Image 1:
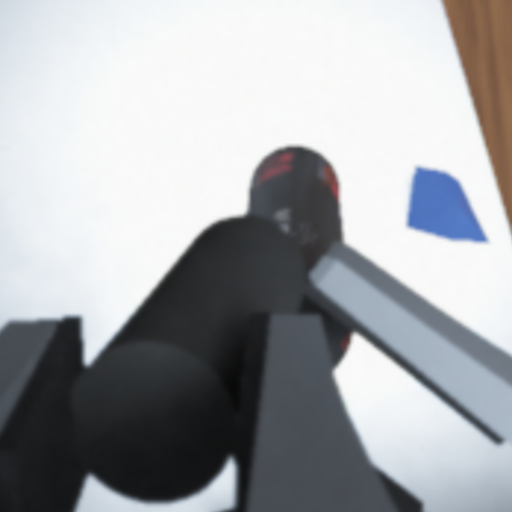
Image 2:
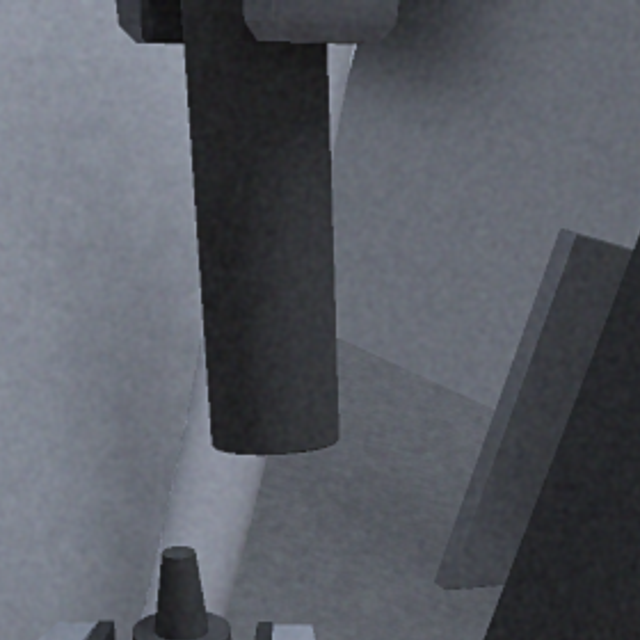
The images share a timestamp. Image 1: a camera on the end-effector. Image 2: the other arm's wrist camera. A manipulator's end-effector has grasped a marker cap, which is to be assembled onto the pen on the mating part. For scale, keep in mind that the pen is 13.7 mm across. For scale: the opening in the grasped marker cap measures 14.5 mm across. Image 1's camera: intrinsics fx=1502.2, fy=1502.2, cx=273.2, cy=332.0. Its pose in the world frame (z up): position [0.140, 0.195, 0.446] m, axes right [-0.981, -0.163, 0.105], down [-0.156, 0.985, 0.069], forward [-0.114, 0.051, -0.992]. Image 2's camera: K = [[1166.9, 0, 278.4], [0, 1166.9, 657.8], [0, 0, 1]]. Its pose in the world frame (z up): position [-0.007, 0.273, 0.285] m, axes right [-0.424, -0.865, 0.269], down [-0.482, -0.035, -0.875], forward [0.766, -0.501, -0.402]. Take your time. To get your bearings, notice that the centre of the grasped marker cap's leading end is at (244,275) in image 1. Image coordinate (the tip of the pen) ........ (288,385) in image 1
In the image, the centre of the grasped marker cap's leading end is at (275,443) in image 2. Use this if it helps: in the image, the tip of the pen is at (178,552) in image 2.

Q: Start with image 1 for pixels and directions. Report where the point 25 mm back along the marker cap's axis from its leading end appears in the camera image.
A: (210,328)
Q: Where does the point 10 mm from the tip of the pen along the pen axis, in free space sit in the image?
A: (287,410)
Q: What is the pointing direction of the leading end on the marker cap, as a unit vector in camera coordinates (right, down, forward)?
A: [0.14, -0.28, 0.95]
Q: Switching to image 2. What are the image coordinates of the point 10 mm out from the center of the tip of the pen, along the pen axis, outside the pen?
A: (175,472)
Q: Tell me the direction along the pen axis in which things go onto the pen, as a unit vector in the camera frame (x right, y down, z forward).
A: [0.00, 0.89, 0.45]
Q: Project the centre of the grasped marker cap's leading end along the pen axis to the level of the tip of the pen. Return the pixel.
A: (275,508)
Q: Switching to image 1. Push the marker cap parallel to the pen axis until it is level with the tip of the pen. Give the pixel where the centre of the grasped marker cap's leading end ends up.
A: (246,257)
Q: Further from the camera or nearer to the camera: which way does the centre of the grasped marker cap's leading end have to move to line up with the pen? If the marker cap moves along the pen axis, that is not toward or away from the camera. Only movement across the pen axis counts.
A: Further
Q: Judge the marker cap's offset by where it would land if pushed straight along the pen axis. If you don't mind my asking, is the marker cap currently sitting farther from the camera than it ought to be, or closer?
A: closer
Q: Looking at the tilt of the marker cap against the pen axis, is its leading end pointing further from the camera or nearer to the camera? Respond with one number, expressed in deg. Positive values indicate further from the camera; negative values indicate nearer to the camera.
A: 1
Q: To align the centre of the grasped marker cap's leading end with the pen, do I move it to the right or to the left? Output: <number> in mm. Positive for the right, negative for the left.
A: 7.2
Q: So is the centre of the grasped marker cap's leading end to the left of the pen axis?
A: Yes
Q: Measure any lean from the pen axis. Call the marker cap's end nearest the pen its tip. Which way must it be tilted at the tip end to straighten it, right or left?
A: left
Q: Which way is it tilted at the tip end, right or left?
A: right
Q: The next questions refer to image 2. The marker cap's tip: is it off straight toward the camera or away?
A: Toward, by 6°.
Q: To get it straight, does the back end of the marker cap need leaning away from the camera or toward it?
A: Toward the camera
